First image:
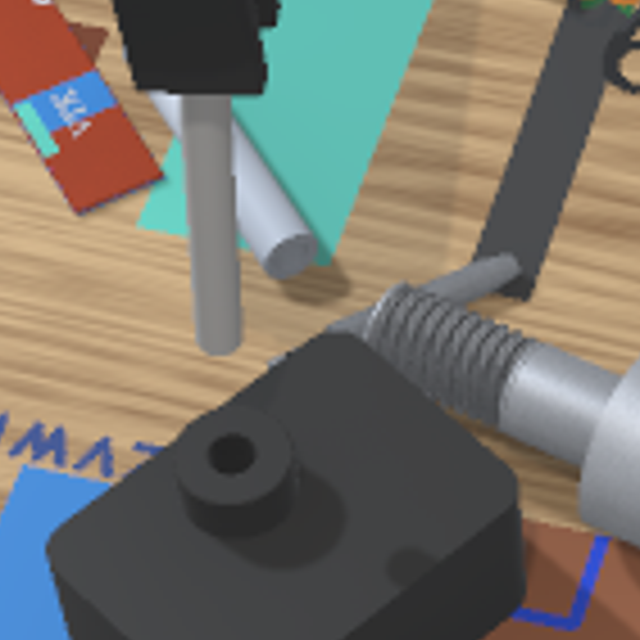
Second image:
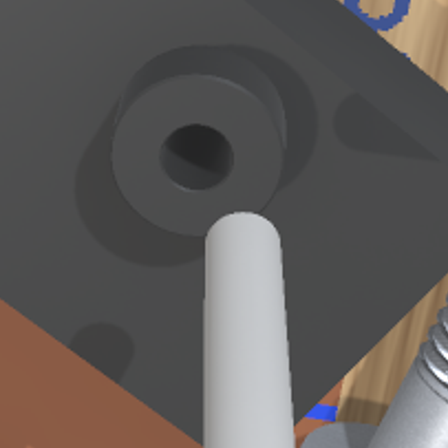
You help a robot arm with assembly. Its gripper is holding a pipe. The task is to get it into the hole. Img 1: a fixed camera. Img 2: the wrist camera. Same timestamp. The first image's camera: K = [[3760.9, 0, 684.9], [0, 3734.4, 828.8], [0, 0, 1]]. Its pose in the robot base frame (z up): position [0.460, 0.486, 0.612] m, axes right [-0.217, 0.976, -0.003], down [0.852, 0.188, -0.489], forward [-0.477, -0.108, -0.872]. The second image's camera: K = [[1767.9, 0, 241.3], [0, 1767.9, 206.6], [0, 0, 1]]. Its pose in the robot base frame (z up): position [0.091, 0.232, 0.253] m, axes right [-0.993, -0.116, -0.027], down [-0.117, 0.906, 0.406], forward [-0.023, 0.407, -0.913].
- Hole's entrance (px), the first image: (232, 454)
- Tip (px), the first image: (219, 337)
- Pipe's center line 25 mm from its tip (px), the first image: (213, 246)
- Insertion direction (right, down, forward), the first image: [0.00, 0.49, 0.87]
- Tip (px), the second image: (242, 245)
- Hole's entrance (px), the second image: (196, 158)
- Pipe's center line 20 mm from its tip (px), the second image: (245, 340)
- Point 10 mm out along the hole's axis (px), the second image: (192, 190)
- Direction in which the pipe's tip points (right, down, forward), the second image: [-0.02, -0.47, 0.88]
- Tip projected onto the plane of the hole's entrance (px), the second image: (248, 155)
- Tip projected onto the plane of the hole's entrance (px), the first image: (235, 424)
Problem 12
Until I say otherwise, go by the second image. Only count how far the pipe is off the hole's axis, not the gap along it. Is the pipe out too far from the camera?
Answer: No
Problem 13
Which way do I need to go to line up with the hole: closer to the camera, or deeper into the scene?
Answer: Deeper into the scene.
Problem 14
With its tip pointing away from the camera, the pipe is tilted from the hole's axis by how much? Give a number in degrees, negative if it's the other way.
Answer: -4
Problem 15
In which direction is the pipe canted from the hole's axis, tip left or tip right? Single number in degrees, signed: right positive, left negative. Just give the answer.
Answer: -3
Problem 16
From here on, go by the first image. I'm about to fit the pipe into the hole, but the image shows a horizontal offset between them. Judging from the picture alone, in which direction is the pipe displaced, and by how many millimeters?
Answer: Right, 2 mm.
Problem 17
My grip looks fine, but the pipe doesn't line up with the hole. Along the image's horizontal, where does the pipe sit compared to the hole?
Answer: To the right of it.
